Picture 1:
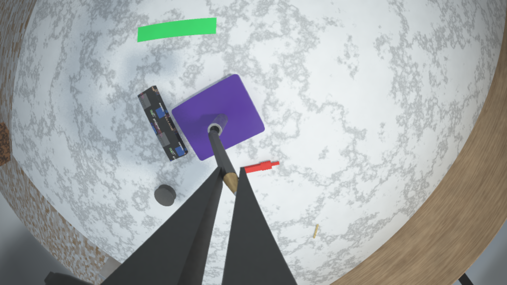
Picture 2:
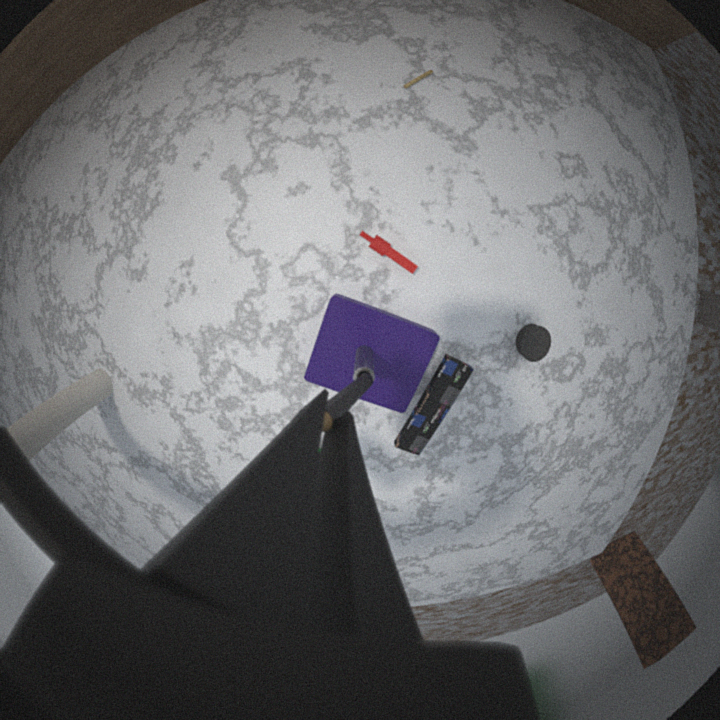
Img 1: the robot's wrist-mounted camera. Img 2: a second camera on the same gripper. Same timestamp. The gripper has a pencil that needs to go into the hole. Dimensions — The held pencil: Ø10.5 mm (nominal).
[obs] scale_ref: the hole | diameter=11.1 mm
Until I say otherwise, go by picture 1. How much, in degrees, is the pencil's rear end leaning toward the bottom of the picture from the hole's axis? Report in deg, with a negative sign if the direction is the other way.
0.4
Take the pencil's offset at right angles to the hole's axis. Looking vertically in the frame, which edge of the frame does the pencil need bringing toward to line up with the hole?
The top edge
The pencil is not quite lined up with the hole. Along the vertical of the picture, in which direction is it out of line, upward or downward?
Downward
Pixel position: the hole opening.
(214, 130)
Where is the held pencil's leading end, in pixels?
(212, 134)
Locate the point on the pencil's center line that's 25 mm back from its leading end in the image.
(215, 142)
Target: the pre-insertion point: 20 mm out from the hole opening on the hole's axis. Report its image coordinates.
(210, 136)
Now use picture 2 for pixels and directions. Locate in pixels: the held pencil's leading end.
(366, 380)
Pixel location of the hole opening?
(364, 377)
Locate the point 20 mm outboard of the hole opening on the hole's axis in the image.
(363, 388)
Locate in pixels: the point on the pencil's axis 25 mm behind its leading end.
(358, 387)
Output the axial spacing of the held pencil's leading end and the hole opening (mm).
8.2
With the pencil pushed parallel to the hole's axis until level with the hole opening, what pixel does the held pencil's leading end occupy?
(366, 375)
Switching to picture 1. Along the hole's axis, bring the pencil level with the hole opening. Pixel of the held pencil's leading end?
(214, 132)
